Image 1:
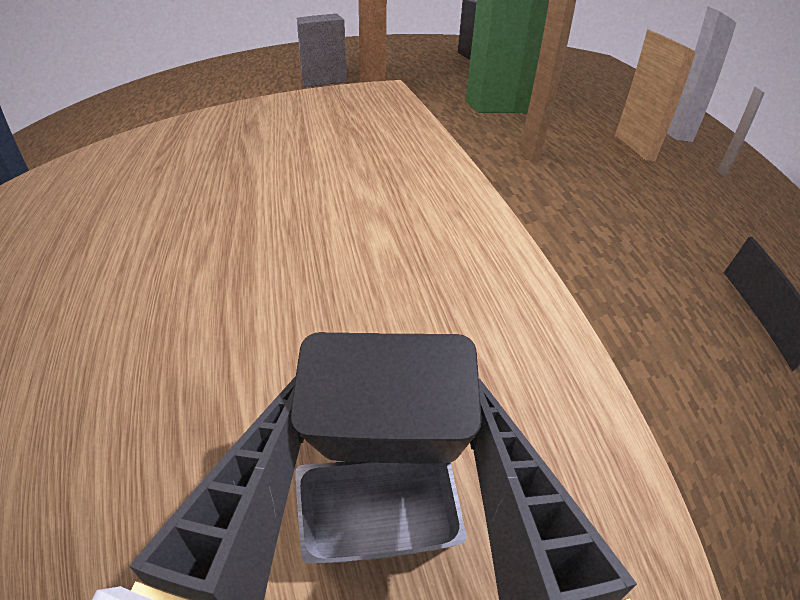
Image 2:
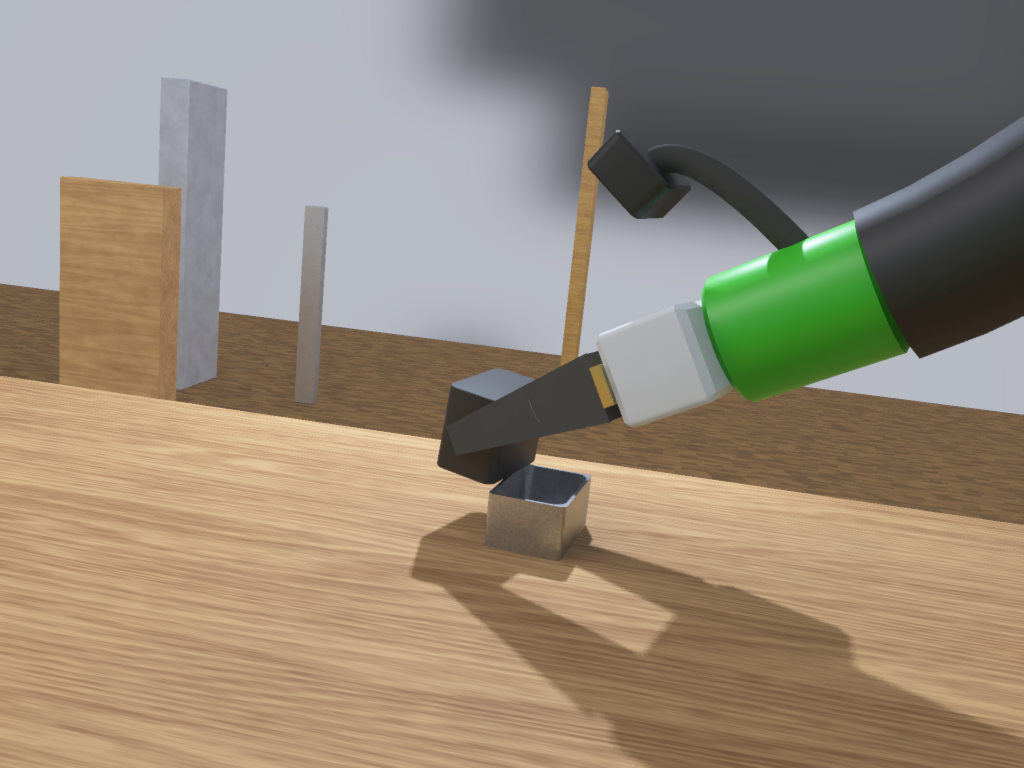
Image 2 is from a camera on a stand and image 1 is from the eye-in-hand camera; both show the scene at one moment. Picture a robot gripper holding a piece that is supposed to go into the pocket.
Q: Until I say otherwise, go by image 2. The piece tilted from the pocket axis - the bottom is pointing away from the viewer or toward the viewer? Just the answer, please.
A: Away
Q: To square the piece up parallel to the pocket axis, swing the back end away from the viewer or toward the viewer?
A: Away
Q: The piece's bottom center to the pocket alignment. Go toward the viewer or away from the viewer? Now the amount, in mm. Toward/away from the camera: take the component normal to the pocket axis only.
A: Toward, 19.1 mm
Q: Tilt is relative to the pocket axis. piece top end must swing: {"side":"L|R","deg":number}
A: {"side":"L","deg":5.0}
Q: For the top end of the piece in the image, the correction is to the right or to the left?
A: left
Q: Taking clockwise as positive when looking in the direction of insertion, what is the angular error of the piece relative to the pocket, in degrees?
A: 9.8°
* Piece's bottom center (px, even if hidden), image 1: [390, 421]
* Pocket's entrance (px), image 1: [378, 506]
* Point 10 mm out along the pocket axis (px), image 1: [377, 503]
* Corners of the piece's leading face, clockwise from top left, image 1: [327, 381], [457, 383], [460, 461], [320, 458]
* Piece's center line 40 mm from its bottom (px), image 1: [386, 390]
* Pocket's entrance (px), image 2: [542, 483]
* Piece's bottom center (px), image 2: [487, 462]
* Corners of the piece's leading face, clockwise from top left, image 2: [433, 465], [484, 441], [536, 459], [490, 486]
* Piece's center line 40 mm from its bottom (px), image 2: [499, 395]
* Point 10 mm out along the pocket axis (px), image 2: [544, 466]
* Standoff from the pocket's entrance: 3.1 mm
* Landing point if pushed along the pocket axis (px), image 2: [486, 467]
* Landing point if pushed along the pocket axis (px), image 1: [390, 423]
